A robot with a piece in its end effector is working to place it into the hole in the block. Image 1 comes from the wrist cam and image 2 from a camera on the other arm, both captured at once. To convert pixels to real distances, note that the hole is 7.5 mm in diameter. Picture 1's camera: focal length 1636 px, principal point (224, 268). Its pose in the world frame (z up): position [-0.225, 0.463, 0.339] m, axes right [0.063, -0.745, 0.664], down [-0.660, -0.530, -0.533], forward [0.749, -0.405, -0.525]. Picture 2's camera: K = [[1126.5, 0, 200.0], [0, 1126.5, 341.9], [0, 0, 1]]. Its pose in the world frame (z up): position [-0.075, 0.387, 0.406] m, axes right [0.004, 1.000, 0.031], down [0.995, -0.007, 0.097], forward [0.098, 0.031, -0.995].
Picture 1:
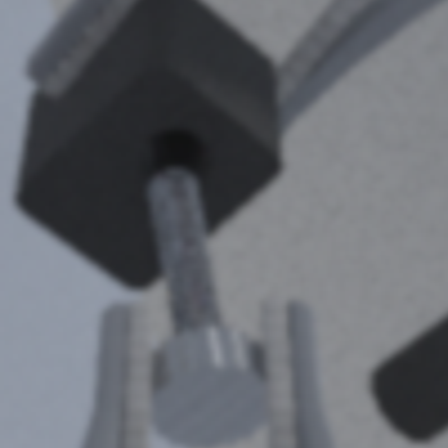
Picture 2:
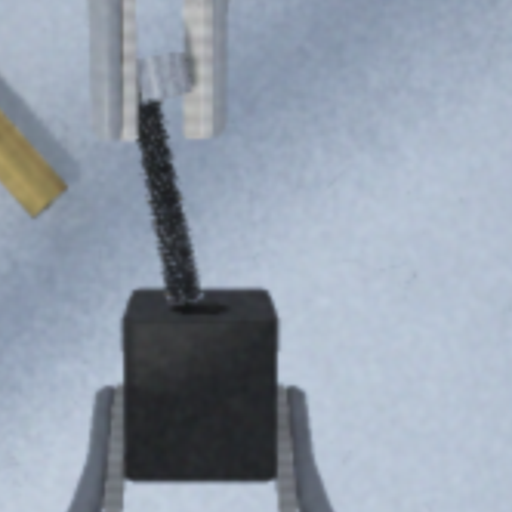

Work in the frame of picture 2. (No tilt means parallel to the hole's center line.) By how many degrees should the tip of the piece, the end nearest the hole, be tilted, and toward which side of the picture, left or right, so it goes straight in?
11° to the left
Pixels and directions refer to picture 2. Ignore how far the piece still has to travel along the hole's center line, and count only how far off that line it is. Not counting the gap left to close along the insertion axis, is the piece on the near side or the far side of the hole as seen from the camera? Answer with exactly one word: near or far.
far
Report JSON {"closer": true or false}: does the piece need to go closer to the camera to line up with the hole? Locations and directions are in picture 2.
{"closer": true}
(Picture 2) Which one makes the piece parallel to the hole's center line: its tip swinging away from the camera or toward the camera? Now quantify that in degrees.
1° away
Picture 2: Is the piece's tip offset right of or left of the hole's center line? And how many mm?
2.3 mm left
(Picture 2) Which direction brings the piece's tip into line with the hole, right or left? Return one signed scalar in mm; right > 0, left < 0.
2.3
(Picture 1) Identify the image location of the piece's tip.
(172, 187)
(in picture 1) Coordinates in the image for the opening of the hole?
(176, 158)
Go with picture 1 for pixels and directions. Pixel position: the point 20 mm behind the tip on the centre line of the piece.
(193, 301)
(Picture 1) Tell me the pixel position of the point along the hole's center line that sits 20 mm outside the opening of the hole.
(174, 252)
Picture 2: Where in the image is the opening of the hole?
(200, 309)
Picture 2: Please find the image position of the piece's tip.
(185, 301)
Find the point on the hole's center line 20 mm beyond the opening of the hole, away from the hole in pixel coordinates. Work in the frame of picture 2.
(200, 176)
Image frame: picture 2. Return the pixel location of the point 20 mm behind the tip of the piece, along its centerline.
(159, 172)
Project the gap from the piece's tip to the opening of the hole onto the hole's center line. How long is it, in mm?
0.7 mm
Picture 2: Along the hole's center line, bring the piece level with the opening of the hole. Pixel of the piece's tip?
(185, 305)
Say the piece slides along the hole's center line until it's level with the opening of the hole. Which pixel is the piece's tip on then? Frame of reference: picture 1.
(172, 184)
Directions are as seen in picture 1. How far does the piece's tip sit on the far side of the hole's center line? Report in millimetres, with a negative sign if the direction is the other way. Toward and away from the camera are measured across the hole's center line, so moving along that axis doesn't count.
3.9
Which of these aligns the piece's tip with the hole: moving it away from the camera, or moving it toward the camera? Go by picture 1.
toward
